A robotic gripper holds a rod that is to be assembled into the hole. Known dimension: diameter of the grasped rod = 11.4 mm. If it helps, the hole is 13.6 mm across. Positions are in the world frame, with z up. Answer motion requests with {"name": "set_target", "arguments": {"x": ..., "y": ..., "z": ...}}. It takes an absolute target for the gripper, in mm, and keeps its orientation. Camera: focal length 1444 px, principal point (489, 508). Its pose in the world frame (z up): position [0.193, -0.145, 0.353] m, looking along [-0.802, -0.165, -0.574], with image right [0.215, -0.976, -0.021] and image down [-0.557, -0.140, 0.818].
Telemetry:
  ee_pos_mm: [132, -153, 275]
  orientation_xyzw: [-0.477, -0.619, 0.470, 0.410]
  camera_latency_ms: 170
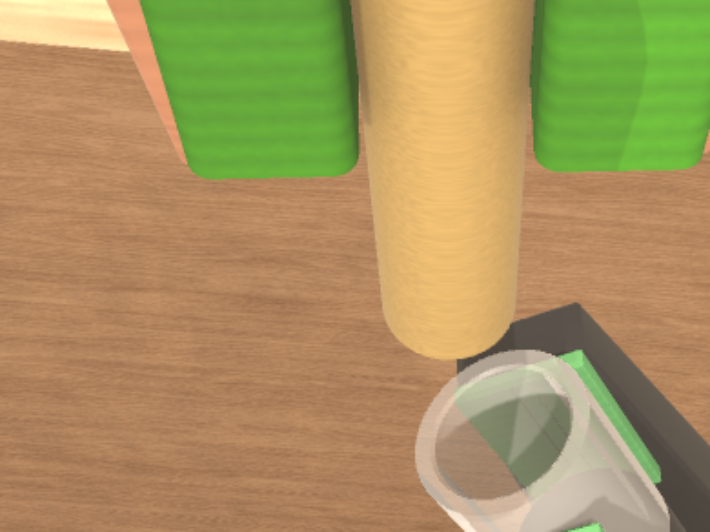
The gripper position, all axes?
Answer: [132, -153, 275]

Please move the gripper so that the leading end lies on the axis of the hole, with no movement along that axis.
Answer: {"name": "set_target", "arguments": {"x": 131, "y": -152, "z": 280}}

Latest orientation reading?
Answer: [-0.477, -0.619, 0.470, 0.410]
